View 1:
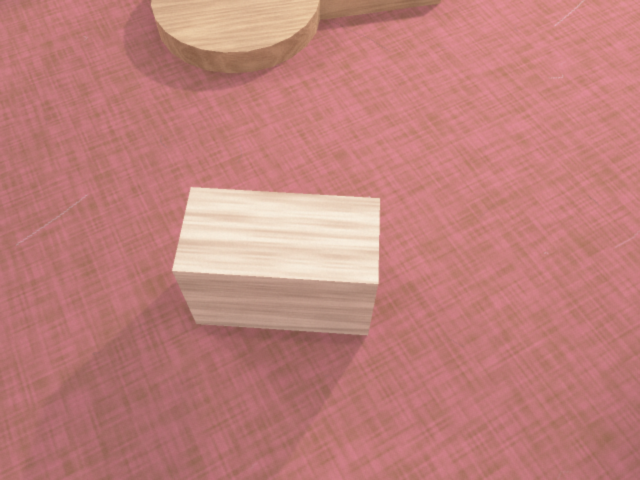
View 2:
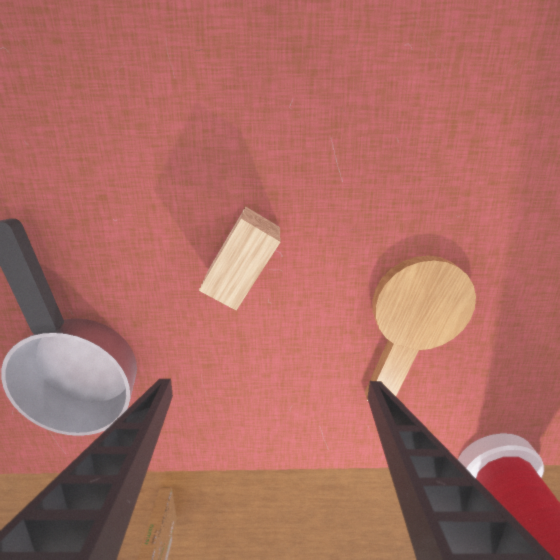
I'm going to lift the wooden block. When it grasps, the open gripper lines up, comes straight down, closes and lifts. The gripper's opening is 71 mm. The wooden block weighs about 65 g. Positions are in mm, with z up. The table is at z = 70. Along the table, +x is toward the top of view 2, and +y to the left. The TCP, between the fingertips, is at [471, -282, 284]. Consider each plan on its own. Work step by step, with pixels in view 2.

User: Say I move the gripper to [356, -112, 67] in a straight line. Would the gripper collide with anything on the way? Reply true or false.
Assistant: Path of the gripper's tip: [270, 388] to [104, 343]
Height above the table: 214 mm to -3 mm
After 290 mm, a finger hits the pan at [70, 347].
Answer: true

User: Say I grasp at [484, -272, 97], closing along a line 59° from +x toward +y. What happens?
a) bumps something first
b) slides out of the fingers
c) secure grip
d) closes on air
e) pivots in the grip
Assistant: Open fingertips: [221, 202] and [298, 246]
Their height above the table: 27 mm
Way in: clear.
The fingers overlap it by 19 mm from their tips.
Width at the pads: 34 mm
Once gripped, the pads press on it head-on.
Weight: about 65 g
Center of mass: [241, 257], 34 mm horizontally from the middle of where it's gripped
The pads can hold that.
Answer: c
